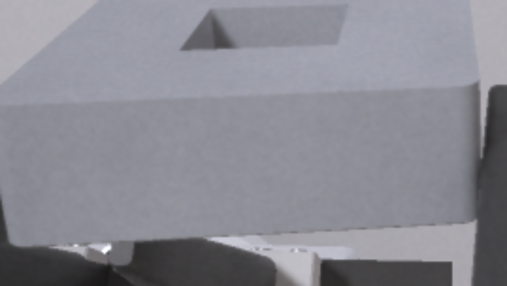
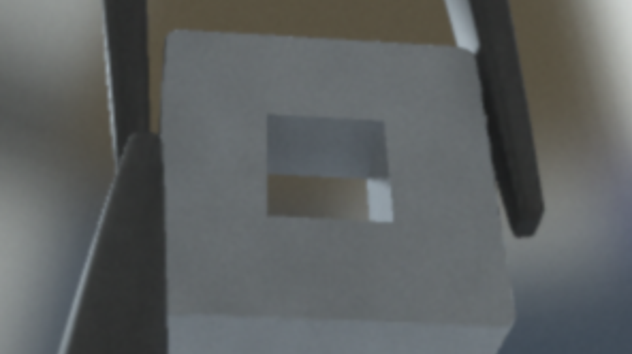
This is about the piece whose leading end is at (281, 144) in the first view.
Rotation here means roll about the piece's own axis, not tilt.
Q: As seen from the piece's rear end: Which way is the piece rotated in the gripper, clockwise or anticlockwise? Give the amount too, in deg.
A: Anticlockwise, 4°
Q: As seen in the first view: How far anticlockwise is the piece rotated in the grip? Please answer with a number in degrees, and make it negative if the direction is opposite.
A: 4
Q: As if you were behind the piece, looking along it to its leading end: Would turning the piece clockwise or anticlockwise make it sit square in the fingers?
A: Clockwise
